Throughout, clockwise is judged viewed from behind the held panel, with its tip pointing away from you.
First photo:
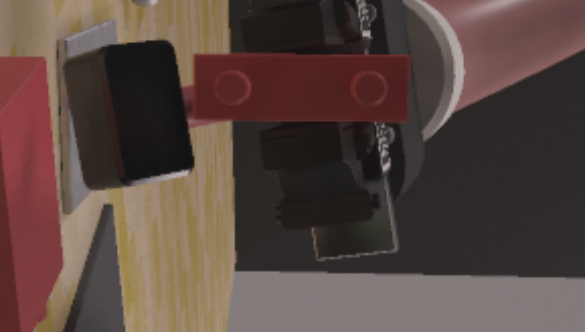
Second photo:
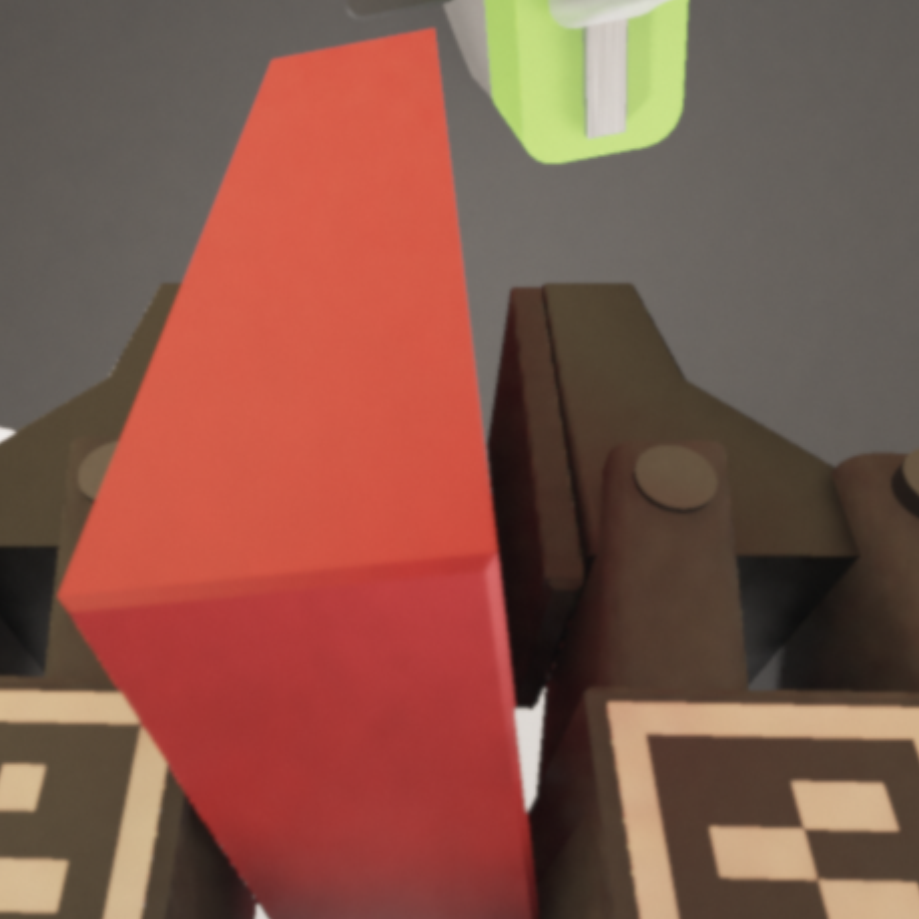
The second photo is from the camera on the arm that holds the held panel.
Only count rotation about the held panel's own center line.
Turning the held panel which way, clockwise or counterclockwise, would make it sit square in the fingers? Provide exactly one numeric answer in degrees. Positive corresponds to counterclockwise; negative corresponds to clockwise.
-10
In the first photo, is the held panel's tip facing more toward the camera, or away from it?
Toward
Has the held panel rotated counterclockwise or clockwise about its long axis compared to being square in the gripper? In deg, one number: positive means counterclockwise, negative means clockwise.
10
